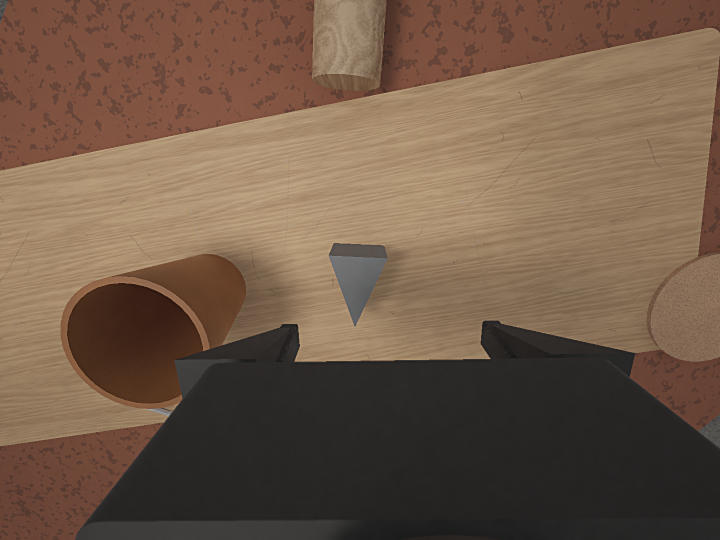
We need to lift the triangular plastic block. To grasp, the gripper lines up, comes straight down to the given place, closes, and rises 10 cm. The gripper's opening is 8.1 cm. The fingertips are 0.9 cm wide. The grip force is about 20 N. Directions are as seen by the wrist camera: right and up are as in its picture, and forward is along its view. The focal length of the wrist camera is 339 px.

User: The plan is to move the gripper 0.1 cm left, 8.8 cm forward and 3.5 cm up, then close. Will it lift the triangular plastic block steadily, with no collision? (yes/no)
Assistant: yes

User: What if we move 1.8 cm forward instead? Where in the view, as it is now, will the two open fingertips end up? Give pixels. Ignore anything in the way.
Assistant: (305, 328) and (467, 325)

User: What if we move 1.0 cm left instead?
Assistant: (277, 335) and (459, 332)

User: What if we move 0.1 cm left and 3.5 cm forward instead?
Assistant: (309, 323) and (457, 320)

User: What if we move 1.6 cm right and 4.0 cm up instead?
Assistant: (335, 247) and (517, 243)

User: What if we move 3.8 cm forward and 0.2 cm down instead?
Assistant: (311, 325) and (456, 323)

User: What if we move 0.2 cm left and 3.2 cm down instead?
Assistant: (295, 406) and (477, 403)

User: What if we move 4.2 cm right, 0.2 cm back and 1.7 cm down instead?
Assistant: (393, 374) and (578, 371)
